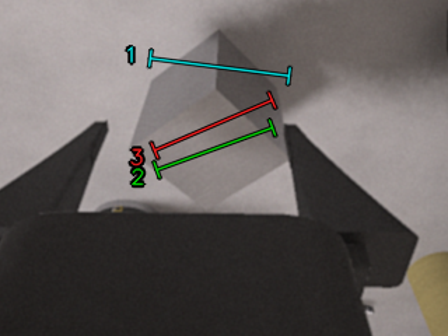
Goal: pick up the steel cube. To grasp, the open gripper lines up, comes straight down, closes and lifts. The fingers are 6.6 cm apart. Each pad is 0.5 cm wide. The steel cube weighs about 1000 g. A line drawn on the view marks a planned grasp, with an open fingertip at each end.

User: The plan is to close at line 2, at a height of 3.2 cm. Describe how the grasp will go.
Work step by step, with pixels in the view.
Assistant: Open fingertips: (156, 169) and (272, 127)
Way in: a finger hits the steel cube at (279, 161).
Answer: A finger hits the steel cube on the way in.
